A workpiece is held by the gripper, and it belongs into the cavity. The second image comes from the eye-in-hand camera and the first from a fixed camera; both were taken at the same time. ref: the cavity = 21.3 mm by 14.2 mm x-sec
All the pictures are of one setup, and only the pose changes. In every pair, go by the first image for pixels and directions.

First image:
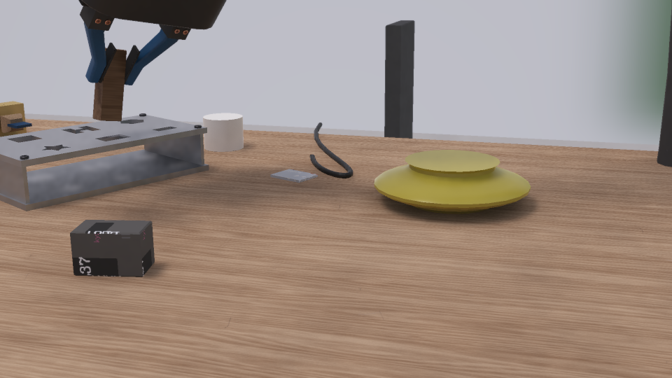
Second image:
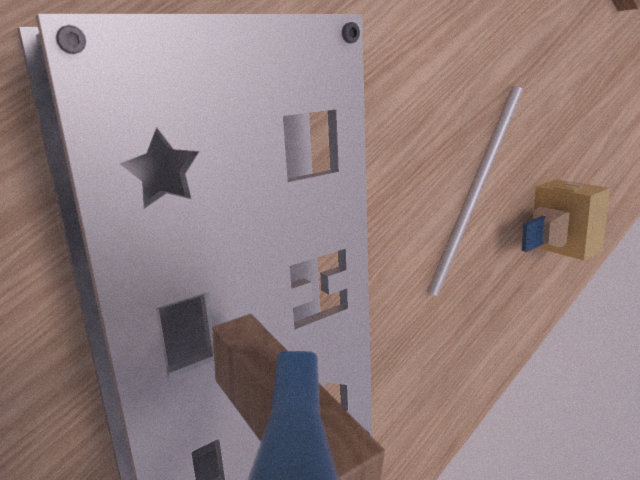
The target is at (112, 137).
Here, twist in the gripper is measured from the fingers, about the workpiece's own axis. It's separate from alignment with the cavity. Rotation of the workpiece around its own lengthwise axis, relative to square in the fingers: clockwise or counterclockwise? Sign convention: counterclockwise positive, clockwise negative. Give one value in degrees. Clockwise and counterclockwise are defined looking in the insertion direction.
0
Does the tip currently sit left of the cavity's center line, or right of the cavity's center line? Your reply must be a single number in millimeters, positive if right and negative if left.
-3.4
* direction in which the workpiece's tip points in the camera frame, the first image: [-0.11, 0.98, 0.15]

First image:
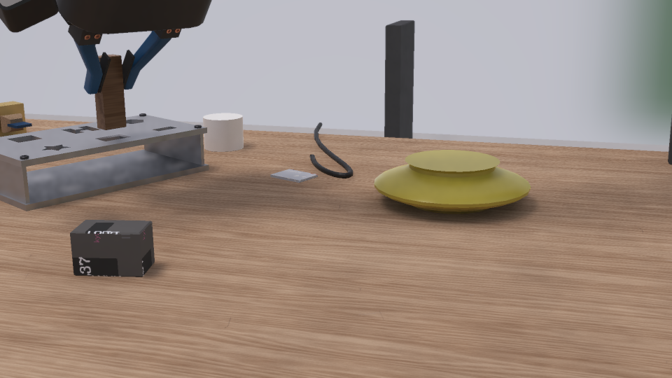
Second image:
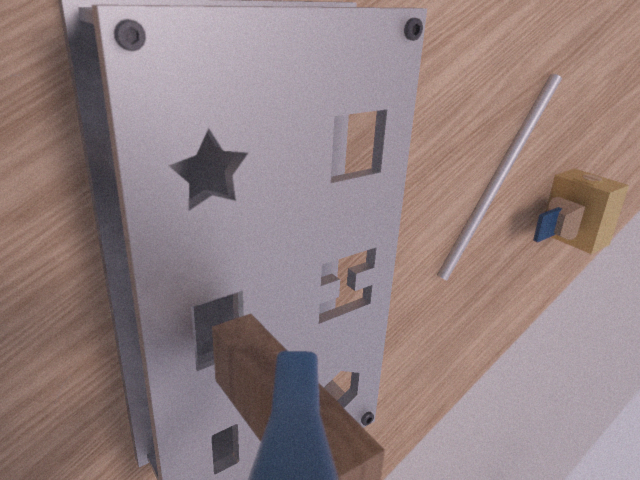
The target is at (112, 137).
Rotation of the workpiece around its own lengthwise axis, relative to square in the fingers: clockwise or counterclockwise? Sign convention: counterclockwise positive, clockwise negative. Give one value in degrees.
0
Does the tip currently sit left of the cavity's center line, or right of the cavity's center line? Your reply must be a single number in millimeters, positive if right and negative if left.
0.0
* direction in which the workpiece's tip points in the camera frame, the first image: [0.01, 0.96, 0.27]

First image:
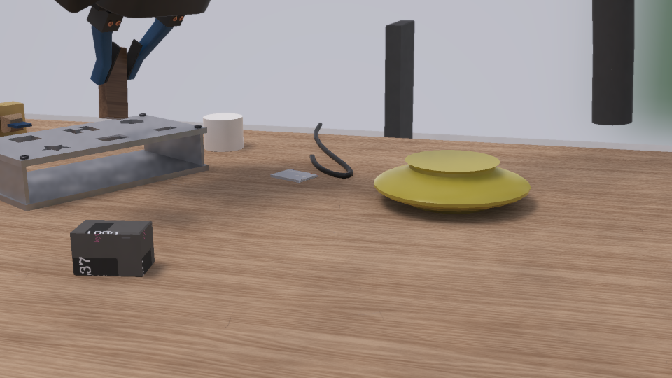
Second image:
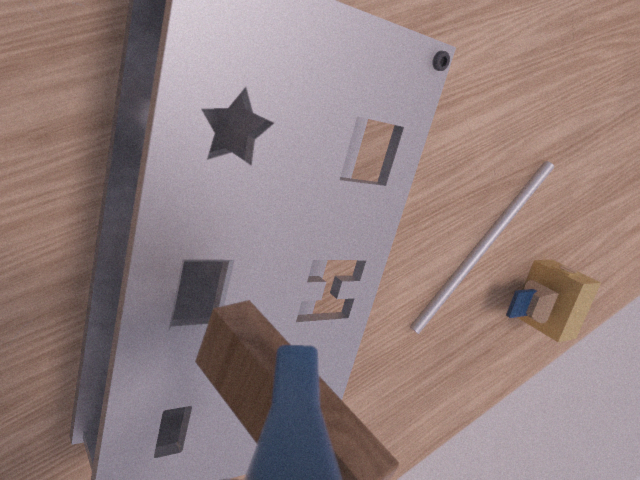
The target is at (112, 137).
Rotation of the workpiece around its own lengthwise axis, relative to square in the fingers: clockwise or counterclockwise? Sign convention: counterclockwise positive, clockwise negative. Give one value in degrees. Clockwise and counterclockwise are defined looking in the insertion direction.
-13
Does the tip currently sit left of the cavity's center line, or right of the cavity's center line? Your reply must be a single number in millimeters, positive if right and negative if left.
+1.9
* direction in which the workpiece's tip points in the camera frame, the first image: [0.03, 1.00, -0.03]

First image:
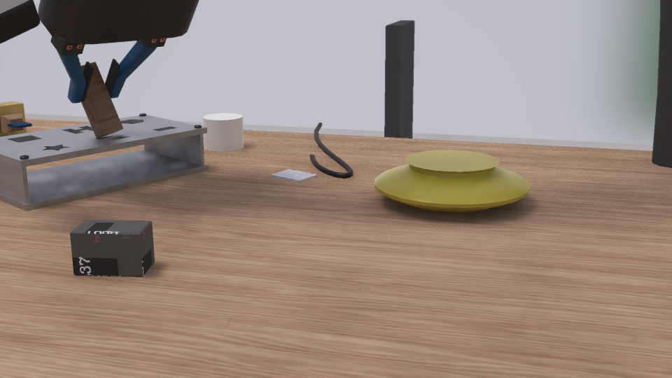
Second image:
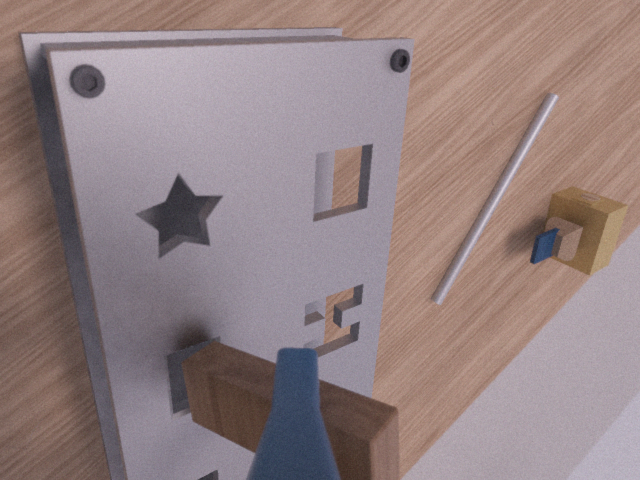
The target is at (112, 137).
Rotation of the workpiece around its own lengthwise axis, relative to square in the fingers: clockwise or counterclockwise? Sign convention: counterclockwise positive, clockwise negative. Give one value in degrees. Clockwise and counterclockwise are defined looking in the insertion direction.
-2
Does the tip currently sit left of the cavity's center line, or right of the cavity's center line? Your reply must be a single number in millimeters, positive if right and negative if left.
-1.8
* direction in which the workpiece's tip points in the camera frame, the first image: [0.36, 0.92, 0.13]

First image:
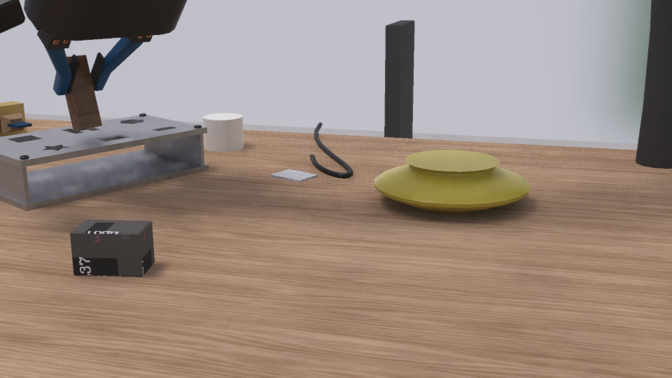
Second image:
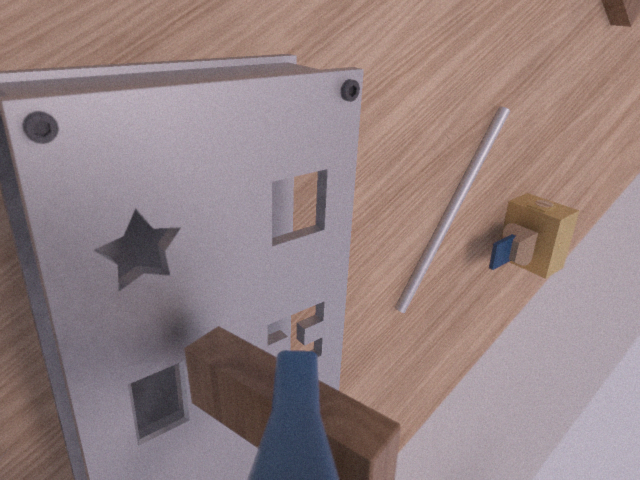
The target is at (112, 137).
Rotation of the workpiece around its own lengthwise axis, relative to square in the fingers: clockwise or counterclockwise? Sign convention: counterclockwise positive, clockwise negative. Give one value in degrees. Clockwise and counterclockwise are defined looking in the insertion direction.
+1
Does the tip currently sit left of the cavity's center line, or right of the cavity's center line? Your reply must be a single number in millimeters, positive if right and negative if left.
-18.6
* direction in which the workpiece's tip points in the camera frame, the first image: [0.19, 0.97, 0.11]
